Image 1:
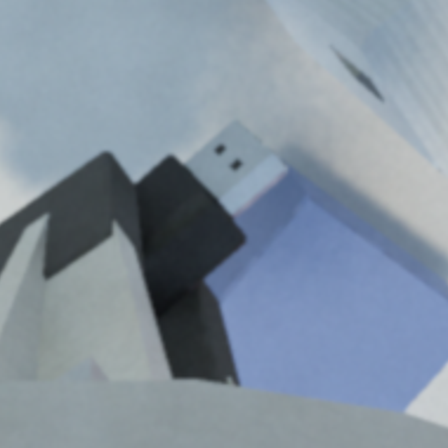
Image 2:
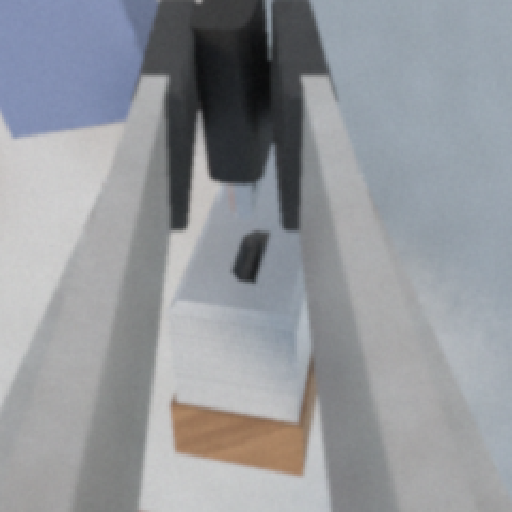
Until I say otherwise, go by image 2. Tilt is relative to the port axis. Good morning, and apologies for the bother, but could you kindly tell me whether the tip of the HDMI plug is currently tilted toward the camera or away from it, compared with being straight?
Away
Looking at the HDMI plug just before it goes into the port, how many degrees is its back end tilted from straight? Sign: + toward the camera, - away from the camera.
+4°
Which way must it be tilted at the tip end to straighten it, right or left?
left
